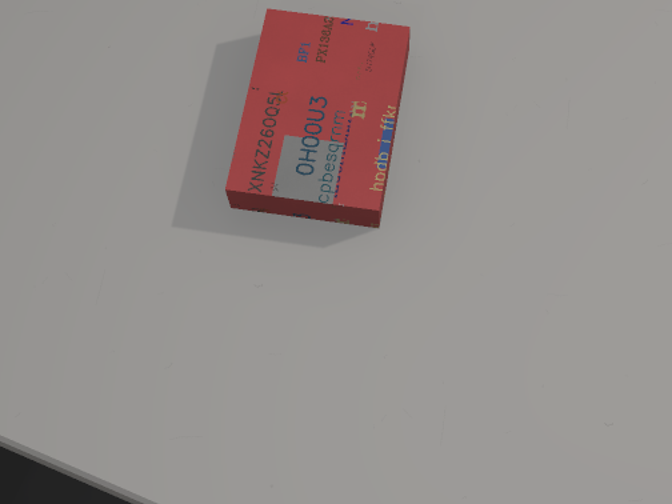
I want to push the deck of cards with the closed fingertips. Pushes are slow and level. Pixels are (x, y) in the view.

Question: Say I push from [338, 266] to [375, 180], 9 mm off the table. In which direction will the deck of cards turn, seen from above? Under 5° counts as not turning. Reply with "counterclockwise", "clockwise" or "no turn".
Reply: counterclockwise
